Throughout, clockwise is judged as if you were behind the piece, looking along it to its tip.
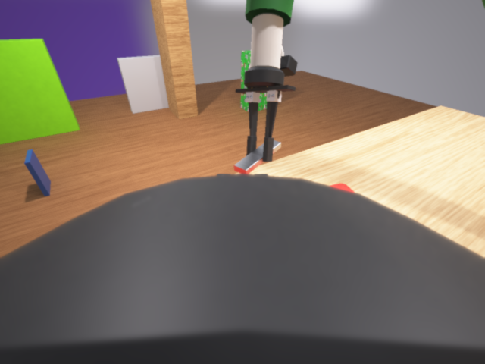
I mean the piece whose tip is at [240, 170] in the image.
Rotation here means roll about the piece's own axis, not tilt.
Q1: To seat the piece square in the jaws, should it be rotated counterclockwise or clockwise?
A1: clockwise
